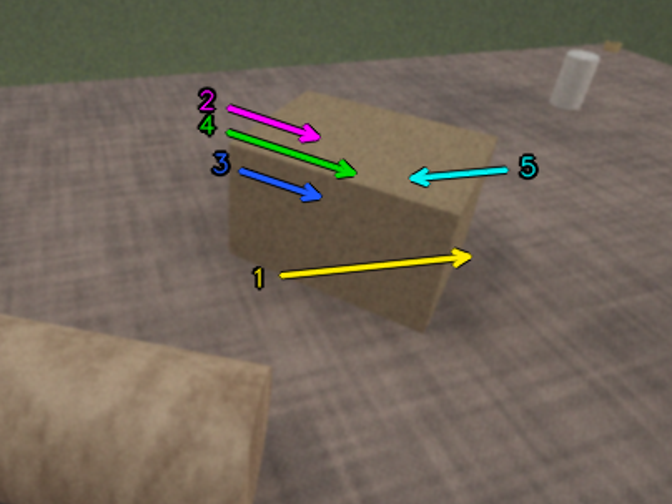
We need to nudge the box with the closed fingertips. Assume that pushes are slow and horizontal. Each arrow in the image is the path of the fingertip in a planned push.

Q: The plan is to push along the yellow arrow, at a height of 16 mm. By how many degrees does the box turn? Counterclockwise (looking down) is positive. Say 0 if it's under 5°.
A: 26
